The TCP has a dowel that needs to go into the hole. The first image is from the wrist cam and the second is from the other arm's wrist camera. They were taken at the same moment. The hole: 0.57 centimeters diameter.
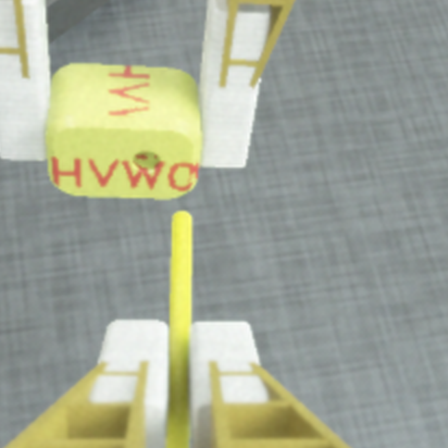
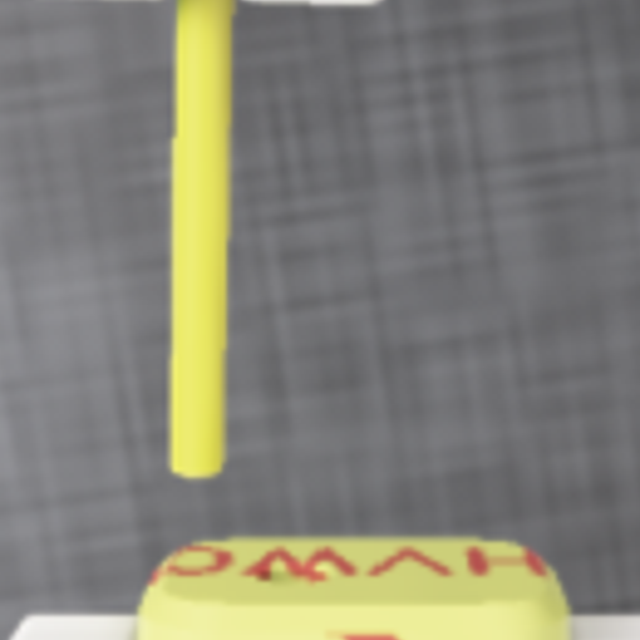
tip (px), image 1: [181, 219]
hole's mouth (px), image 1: [146, 162]
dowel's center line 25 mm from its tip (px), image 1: [180, 301]
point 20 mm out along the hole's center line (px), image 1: [146, 234]
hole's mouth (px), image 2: [293, 573]
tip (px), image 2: [197, 466]
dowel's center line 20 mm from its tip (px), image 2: [201, 220]
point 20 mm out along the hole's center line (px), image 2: [290, 309]
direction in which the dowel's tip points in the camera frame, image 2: [-0.05, 0.92, 0.39]
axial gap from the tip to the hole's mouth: 6.1 mm
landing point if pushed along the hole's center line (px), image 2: [199, 540]
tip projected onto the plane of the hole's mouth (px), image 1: [181, 198]

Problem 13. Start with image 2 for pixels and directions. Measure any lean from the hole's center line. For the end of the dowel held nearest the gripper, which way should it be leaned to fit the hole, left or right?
left

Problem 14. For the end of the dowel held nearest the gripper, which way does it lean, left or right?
right

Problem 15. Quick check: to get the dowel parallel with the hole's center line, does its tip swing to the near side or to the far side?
near side

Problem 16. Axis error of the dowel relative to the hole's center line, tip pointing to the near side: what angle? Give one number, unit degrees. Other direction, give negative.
-9

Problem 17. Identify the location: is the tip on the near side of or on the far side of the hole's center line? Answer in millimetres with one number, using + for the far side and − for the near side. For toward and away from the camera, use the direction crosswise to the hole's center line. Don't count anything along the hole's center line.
11.0

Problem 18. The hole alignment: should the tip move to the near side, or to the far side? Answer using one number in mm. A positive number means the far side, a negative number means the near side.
-11.0

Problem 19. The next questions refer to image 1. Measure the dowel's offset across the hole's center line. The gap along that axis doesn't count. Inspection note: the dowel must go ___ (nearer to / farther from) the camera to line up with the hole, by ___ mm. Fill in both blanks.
Nearer to, 11.0 mm
